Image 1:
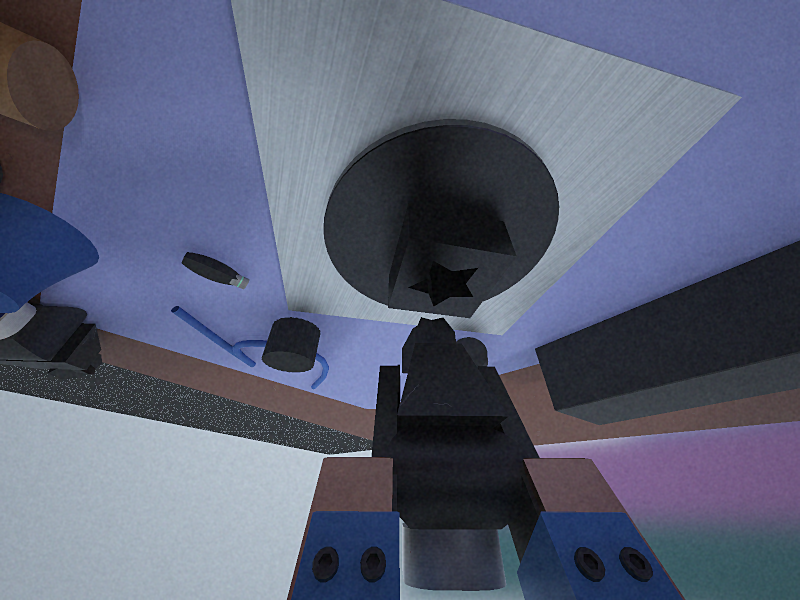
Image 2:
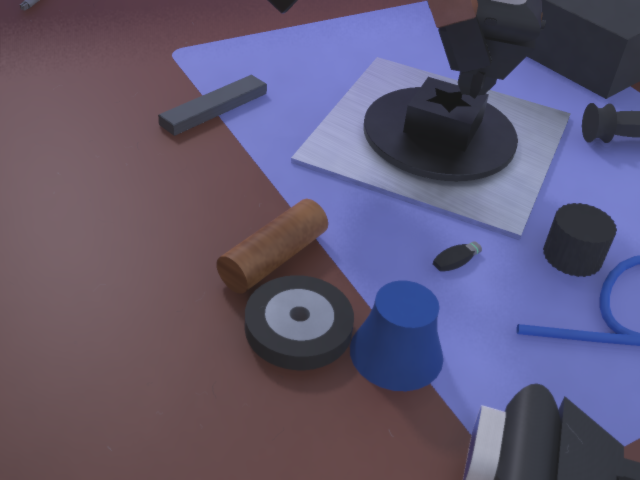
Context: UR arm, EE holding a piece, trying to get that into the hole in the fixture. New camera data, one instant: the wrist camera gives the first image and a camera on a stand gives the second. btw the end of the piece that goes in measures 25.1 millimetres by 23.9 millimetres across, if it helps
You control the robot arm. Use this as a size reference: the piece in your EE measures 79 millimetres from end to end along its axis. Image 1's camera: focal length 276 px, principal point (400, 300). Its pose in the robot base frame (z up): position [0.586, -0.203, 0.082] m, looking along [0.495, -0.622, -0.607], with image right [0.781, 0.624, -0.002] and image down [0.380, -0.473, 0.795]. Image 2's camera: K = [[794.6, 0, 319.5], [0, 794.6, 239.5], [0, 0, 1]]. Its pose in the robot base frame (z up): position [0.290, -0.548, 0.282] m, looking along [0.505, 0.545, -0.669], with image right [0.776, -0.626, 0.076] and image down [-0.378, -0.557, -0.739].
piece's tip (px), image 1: (430, 325)
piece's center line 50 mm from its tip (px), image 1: (439, 453)
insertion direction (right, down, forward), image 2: [-0.08, 0.74, 0.67]
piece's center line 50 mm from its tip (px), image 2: (489, 21)
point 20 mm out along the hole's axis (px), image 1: (450, 324)
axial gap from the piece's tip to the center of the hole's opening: 11.8 mm
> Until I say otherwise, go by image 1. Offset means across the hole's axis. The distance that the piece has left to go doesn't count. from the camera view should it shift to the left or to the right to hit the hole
to the right
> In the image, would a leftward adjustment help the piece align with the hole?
No
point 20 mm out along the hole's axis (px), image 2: (454, 73)
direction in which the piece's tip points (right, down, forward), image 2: [-0.09, 0.74, 0.67]
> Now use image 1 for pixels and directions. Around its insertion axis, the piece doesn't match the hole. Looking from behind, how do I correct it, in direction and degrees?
Clockwise by 11°
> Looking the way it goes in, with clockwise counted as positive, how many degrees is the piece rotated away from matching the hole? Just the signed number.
-11
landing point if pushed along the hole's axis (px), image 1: (428, 303)
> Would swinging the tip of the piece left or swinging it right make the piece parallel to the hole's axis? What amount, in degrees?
0 deg
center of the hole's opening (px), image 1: (445, 285)
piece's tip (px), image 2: (472, 92)
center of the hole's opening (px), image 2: (449, 99)
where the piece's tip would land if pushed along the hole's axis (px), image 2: (468, 107)
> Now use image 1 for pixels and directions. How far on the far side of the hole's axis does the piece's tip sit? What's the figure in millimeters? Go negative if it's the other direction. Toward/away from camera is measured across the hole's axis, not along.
12.3
